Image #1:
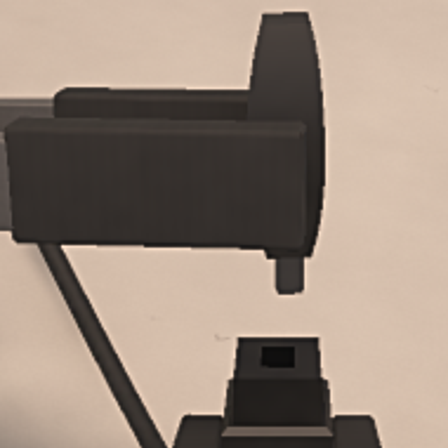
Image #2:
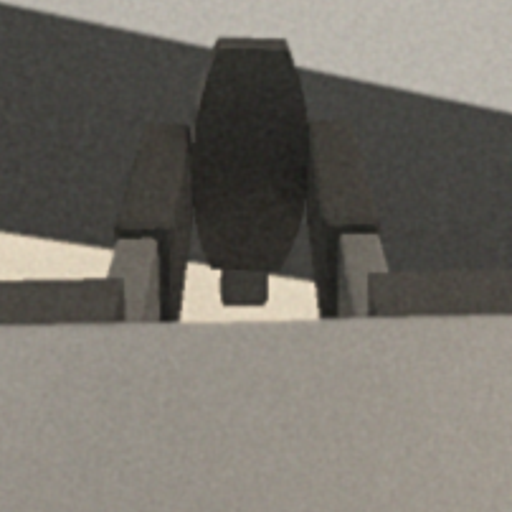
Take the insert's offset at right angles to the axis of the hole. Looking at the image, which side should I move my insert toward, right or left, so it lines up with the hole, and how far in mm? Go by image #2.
Left, 3.2 mm
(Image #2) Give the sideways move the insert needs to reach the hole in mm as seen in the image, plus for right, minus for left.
-3.2 mm
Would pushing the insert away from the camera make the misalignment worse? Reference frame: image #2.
Yes
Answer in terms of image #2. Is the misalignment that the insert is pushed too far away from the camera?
Yes
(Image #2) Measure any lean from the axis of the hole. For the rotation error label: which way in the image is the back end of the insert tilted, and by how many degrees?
Right, 3°
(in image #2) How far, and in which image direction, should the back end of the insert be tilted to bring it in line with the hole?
3° to the left
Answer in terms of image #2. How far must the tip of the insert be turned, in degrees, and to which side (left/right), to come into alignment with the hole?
3 degrees, right
